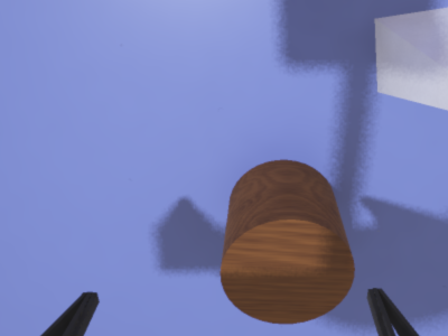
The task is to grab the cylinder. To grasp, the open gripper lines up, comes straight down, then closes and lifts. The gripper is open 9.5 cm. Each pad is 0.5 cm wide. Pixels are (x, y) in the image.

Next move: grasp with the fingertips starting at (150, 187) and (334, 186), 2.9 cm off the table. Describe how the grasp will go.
A finger catches its edge, and pushes it aside.
